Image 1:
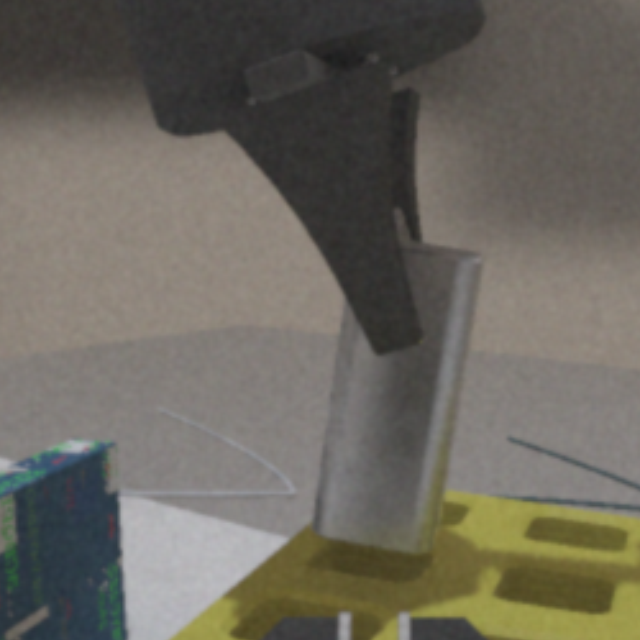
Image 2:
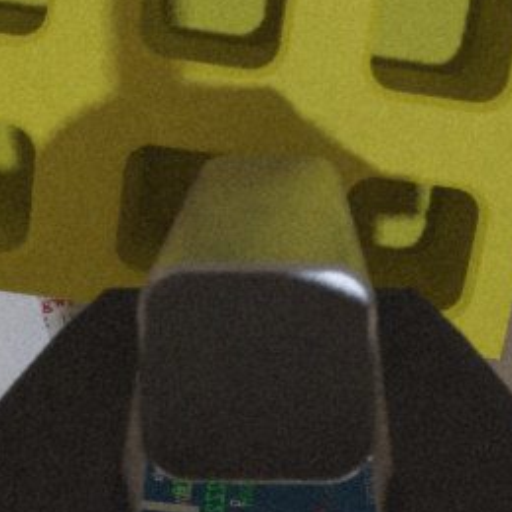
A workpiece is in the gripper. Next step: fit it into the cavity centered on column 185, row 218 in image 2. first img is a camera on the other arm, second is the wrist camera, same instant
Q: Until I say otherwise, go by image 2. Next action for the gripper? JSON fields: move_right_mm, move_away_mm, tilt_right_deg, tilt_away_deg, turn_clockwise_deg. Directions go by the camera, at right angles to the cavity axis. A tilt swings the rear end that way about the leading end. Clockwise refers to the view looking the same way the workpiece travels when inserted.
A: {"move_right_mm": -18.3, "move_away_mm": 6.6, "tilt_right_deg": 1, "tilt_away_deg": 4, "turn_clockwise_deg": 8}
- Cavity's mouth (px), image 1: (370, 554)
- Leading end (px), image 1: (376, 530)
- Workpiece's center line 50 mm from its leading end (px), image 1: (407, 336)
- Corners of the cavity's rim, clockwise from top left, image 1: (298, 562), (334, 529), (438, 546), (411, 582)
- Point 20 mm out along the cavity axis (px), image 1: (376, 484)
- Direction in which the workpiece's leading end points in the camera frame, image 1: [-0.15, 0.96, 0.22]
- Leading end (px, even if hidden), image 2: (268, 225)
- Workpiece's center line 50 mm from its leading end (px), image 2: (262, 313)
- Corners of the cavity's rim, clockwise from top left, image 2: (125, 143), (262, 162), (243, 289), (111, 271)
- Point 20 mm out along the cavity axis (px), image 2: (175, 250)
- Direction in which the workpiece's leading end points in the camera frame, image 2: [0.01, -0.17, 0.99]
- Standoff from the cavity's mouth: 13.6 mm
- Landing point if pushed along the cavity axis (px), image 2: (269, 205)
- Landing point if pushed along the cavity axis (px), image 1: (372, 579)

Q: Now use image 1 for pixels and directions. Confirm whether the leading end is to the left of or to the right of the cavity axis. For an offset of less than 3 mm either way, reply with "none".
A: none
